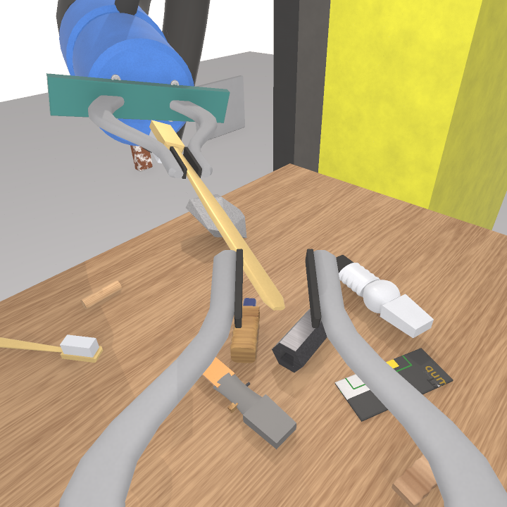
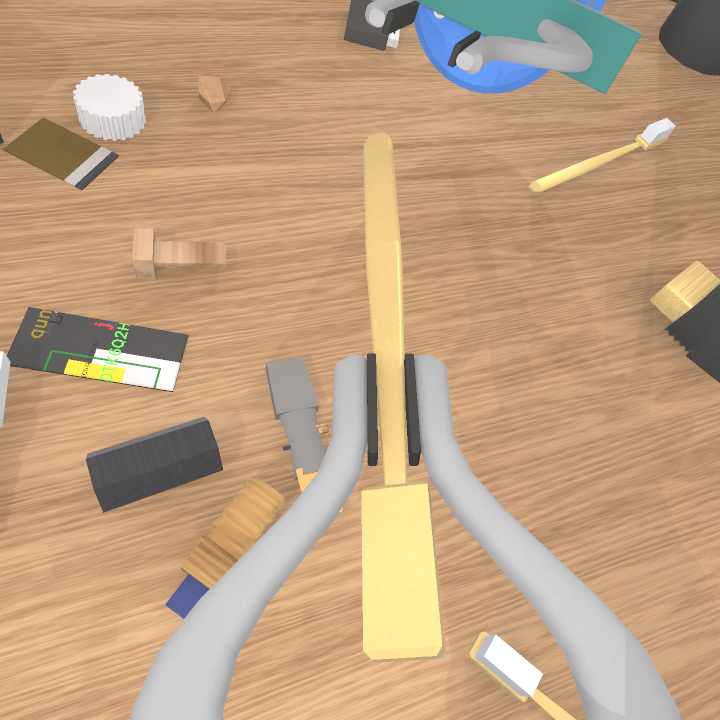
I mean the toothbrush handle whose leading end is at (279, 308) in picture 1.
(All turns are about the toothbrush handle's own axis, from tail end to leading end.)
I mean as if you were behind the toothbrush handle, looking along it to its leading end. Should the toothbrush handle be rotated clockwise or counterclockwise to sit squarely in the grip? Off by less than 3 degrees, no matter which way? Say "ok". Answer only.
clockwise
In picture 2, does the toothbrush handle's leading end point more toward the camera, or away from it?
away
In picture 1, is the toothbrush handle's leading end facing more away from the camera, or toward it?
toward
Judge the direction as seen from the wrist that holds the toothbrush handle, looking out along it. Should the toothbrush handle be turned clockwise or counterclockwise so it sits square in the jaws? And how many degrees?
clockwise, 13 degrees
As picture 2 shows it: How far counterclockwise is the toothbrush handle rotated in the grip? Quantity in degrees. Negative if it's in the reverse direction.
13
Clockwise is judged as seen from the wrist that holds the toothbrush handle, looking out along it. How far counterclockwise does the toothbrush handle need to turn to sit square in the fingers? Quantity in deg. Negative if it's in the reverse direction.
-13
